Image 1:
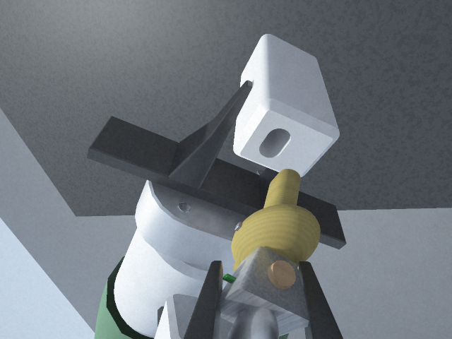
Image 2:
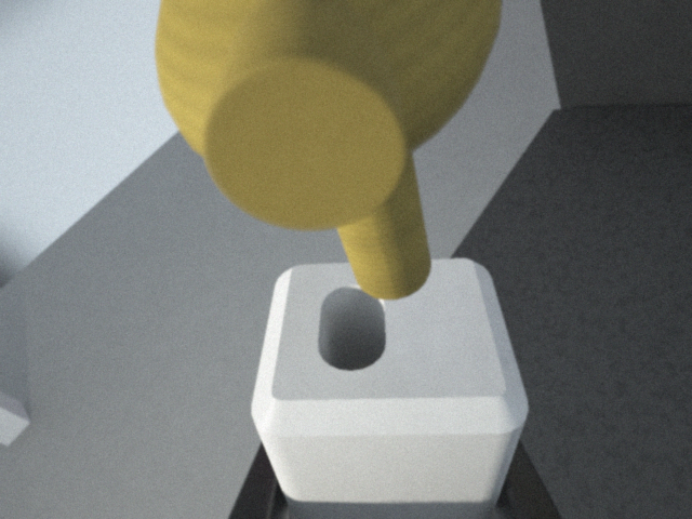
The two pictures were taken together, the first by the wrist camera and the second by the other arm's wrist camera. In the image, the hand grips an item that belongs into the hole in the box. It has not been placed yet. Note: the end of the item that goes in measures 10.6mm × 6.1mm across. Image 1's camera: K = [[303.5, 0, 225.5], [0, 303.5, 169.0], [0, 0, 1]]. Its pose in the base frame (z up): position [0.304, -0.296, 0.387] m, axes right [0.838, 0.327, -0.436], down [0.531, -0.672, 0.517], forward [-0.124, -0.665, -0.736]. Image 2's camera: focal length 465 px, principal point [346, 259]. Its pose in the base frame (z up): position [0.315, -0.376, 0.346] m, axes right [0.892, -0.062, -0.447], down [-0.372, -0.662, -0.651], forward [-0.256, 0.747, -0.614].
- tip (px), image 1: [285, 181]
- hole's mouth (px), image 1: [274, 143]
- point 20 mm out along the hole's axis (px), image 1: [276, 194]
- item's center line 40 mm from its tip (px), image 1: [252, 334]
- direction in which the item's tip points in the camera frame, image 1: [0.28, -0.68, 0.68]
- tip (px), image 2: [391, 251]
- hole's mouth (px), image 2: [352, 324]
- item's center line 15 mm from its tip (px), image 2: [348, 85]
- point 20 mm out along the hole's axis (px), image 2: [333, 150]
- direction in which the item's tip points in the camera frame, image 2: [0.24, 0.65, 0.72]
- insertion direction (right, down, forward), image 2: [0.08, 0.74, 0.66]
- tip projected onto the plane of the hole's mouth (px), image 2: [393, 339]
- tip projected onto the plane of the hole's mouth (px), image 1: [282, 153]
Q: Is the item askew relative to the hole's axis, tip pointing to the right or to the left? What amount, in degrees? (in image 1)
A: right, 11 deg
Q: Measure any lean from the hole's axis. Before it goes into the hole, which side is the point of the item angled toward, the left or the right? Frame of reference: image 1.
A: It's angled toward the right.
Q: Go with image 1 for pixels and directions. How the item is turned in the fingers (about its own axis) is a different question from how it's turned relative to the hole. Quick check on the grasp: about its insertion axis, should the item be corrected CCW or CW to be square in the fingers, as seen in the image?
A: CCW
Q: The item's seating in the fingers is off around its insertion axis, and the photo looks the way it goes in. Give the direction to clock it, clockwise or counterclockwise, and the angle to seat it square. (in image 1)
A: counterclockwise, 28°
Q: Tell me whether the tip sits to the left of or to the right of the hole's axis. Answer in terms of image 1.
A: right
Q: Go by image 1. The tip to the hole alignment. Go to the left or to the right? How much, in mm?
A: left, 2.3 mm
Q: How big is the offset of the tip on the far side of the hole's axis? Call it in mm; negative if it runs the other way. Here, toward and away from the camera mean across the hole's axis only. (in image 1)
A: 4.0
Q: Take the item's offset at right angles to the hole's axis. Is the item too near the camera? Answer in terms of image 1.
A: No
